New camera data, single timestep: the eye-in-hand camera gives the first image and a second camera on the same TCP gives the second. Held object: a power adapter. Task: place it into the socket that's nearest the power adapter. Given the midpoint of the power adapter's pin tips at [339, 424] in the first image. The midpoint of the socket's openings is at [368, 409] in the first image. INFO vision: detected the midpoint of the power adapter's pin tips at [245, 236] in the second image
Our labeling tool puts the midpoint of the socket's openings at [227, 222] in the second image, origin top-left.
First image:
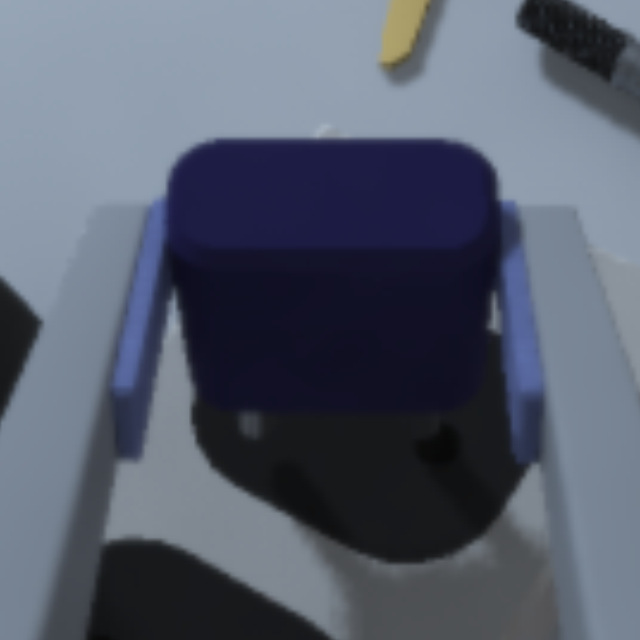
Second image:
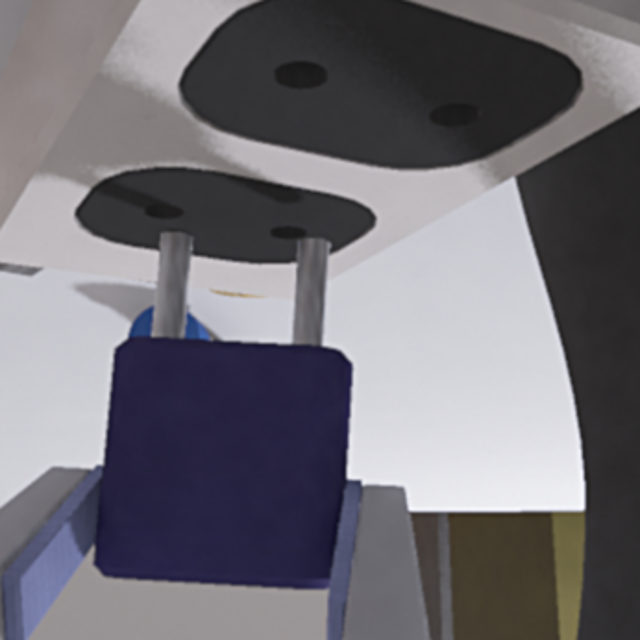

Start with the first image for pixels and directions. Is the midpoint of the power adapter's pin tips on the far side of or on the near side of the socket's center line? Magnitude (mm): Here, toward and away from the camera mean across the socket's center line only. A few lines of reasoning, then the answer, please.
The first image: tip at [339, 424], socket at [368, 409]
The second image: tip at [245, 236], socket at [227, 222]
Let g be the gap along the axis, d the offset away from the first image's camera, and s the offset to the right in the first image
s ≈ -3.7 mm
In the first image it looks -1.2 mm out along the axis: 0.43 g + 0.9 d + 0.02 s = -1.2
In the second image it looks 1.8 mm out along the axis: 0.94 g + 0.33 d + 0.12 s = 1.8
Solving: g = 3.4 mm, d = -2.9 mm
=> near side, 2.9 mm
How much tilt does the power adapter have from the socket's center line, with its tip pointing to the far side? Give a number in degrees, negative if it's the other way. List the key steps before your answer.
If it were straight, the power adapter would be seen about 25° from end-on
It's seen about 28° from end-on
Its back end leans 28 - 25 = 3° to the far side, so its tip points to the near side
=> -3
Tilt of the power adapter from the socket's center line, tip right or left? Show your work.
Tip at [339, 424]
30 mm back along its center line: [335, 288]
If it were straight, that would be at [310, 303]
The difference has a component of 26.8 px right
At about 9.87 px/mm, that's 26.8 / 9.87 = 2.7 mm
Its back end leans asin(2.7 / 30) = 5° that way, so its tip points left
=> left
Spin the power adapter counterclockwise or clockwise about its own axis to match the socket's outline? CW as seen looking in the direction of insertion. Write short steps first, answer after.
Across its tip, its midline runs from [239, 423] to [439, 424]
Matched to the socket, that would run from [256, 379] to [425, 470]
So it's rolled about 31° counterclockwise
=> clockwise
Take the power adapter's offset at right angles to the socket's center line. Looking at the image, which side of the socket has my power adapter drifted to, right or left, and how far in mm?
Left, 3.7 mm
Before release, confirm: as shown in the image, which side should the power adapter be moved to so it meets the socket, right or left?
Right
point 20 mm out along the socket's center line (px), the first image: [353, 332]
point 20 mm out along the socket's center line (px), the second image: [226, 359]
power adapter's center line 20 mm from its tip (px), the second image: [234, 379]
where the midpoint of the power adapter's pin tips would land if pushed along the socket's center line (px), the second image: [245, 213]
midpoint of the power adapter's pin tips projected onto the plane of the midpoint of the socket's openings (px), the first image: [342, 436]
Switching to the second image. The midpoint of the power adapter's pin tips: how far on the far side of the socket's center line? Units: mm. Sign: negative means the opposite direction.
-3.9
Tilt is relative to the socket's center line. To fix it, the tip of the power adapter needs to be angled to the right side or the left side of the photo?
It needs to be angled to the left side.
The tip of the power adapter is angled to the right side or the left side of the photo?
It is angled to the right side.
